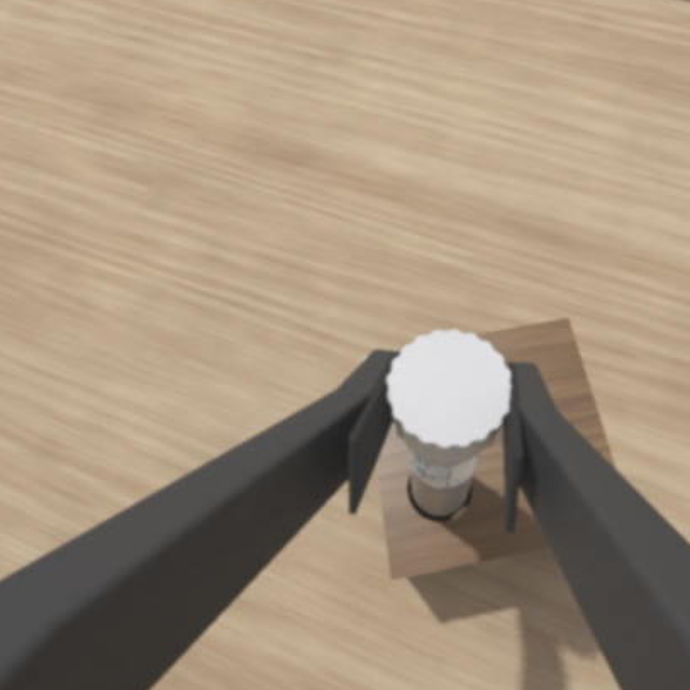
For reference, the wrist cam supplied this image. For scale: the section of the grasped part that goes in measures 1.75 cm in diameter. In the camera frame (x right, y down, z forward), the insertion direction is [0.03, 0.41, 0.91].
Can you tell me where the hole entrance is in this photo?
[439, 487]

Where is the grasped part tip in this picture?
[440, 486]

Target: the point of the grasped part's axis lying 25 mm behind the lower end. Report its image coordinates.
[441, 466]

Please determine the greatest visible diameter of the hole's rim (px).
69

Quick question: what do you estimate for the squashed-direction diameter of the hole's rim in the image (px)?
65

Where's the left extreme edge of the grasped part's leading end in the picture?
[414, 486]

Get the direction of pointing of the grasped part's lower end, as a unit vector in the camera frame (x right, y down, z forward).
[-0.03, 0.49, 0.87]

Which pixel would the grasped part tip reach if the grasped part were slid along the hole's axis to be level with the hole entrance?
[440, 487]

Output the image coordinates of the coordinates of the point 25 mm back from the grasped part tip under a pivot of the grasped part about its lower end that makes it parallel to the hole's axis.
[436, 475]

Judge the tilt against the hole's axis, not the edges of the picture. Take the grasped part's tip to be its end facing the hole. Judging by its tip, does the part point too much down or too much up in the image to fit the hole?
down

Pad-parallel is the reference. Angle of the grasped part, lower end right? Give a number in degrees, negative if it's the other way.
-3

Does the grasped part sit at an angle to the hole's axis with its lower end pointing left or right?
left

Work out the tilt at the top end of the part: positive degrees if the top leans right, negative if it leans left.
+3°
